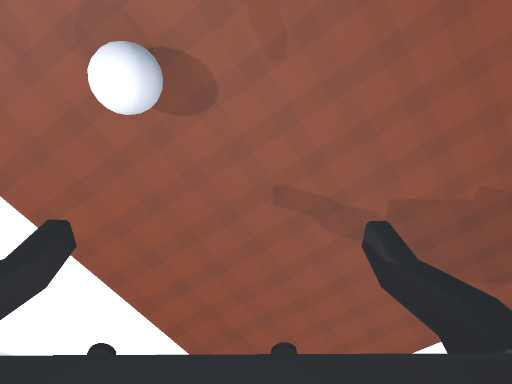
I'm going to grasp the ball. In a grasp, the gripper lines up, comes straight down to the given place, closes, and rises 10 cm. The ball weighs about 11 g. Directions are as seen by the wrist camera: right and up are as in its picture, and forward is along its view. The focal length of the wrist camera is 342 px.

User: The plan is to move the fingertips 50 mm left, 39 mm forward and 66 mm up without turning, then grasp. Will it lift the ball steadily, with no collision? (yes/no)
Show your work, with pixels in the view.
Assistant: Open fingertips: (12, 84) and (234, 87)
Their height above the table: 12 mm
Way in: clear.
The fingers overlap it by 20 mm from their tips.
Width at the pads: 31 mm
Once gripped, the pads press on it head-on.
Weight: about 11 g
Center of mass: (126, 79), 4 mm horizontally from the middle of where it's gripped
The pads can hold that.
Answer: yes
